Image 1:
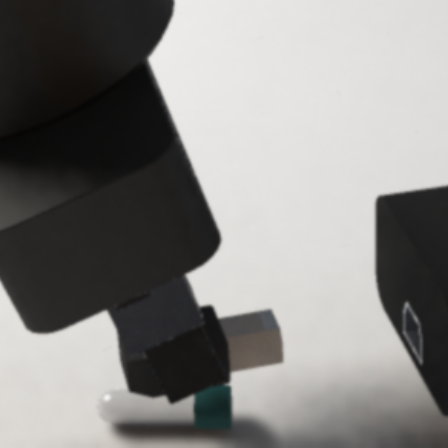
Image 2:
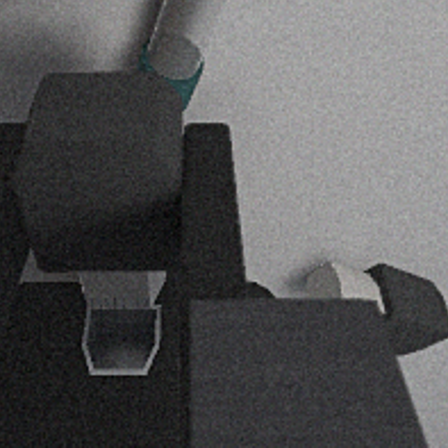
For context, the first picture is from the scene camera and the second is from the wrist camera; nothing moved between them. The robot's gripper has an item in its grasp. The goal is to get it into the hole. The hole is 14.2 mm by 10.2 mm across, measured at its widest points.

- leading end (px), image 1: (276, 333)
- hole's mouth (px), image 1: (412, 330)
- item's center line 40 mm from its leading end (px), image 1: (132, 359)
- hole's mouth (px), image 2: (121, 338)
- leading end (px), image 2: (123, 274)
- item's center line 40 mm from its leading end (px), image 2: (99, 118)
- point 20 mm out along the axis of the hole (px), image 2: (114, 295)
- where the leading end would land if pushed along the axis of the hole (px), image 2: (136, 361)
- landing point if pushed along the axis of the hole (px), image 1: (409, 312)
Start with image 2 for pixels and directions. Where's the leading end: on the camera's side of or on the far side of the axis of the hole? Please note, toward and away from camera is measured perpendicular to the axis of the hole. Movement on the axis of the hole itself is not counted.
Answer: camera's side
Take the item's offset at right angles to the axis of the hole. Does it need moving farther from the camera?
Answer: Yes.
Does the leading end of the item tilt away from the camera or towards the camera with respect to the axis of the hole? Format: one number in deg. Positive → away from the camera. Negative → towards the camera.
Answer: -1
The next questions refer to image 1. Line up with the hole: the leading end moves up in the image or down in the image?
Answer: down
